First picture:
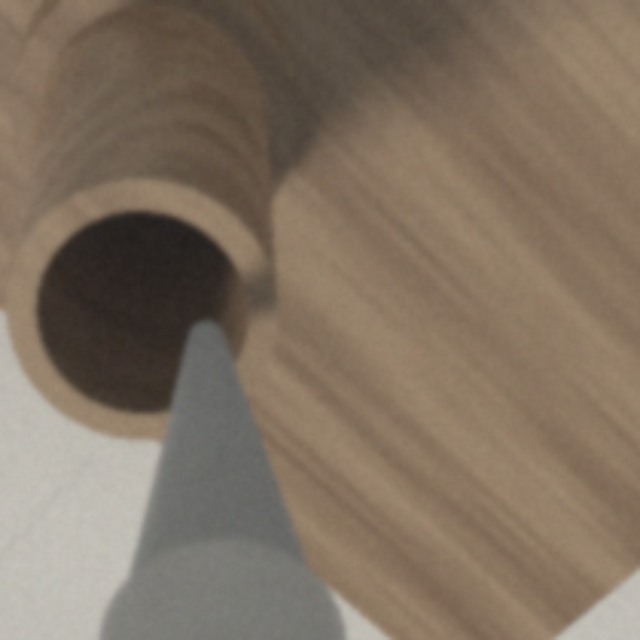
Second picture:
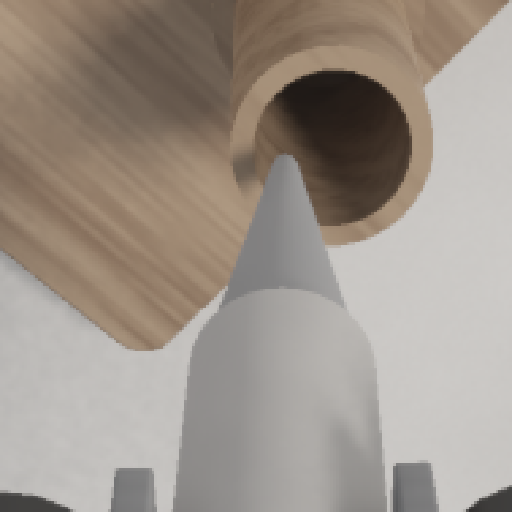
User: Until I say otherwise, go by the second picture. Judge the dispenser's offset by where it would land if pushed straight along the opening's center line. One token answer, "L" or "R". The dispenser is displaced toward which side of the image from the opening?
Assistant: L
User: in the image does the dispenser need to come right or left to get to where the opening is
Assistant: right
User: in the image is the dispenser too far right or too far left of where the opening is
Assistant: too far left
